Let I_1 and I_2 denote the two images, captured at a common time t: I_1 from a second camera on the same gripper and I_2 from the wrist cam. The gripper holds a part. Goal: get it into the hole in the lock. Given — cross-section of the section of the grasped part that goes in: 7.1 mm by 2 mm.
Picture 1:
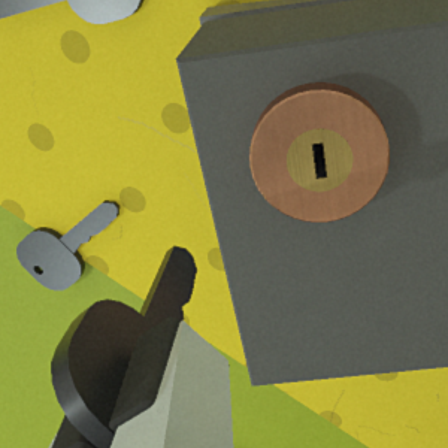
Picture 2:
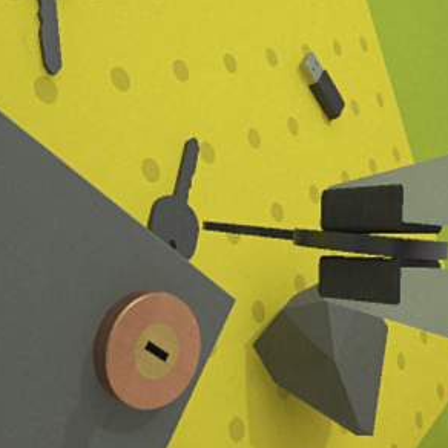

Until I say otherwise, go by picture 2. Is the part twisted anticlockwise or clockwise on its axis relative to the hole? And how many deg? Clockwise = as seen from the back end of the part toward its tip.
Anticlockwise, 30°
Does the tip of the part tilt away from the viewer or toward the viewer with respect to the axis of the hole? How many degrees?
Toward, 4°
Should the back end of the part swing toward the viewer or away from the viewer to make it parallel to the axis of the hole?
Toward
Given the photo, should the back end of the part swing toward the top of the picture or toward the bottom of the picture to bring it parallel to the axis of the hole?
Up
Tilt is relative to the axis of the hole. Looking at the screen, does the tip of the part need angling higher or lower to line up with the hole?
Lower
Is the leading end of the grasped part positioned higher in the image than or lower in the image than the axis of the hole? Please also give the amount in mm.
Higher, 30.1 mm
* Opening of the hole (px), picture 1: [319, 161]
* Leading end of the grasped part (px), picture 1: [185, 254]
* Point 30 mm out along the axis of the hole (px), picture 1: [324, 233]
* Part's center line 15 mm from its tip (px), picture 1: [171, 292]
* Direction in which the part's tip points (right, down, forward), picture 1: [0.00, -0.45, 0.89]
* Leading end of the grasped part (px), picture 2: [205, 225]
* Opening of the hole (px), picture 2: [156, 351]
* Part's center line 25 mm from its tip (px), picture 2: [295, 235]
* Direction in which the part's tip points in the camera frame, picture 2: [-0.65, -0.09, 0.76]
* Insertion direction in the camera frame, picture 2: [-0.61, -0.03, 0.79]
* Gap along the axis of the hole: 10.5 mm
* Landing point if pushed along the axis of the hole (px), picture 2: [176, 224]
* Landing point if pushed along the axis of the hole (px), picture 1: [193, 229]
